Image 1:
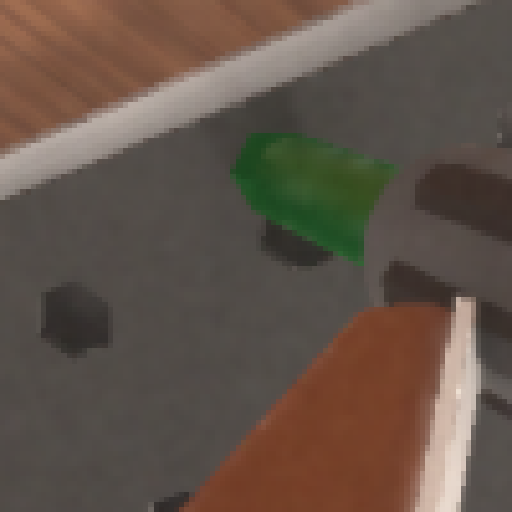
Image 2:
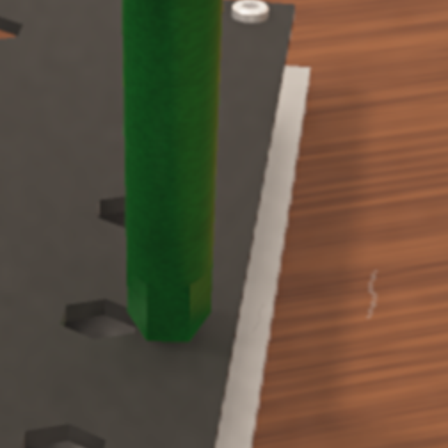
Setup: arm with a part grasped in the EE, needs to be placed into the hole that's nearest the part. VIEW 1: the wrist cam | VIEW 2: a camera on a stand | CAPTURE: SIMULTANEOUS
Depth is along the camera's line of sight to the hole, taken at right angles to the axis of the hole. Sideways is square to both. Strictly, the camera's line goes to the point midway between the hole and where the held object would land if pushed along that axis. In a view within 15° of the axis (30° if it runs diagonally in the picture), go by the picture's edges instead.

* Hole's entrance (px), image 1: (298, 232)
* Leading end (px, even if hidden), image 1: (270, 170)
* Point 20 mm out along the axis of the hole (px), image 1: (258, 306)
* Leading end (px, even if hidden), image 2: (169, 314)
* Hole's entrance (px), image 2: (99, 318)
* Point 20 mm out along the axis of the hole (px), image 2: (111, 132)
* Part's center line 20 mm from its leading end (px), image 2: (170, 187)
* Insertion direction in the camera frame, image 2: [0.01, 0.84, 0.54]
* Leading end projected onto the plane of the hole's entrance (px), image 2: (167, 329)
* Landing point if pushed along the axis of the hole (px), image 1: (273, 165)

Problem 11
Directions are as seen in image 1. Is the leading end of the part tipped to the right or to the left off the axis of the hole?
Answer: Left

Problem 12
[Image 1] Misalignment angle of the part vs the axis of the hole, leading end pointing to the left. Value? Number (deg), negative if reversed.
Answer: 16

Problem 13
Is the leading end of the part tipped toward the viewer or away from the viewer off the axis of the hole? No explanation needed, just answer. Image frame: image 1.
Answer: Away

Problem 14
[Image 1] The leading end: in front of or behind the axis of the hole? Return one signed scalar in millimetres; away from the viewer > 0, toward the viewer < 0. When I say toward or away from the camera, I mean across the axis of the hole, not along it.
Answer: -5

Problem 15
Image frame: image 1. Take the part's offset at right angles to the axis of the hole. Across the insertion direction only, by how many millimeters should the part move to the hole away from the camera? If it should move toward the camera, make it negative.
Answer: +5 mm

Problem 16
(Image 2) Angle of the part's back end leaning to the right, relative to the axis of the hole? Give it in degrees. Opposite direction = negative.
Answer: -3
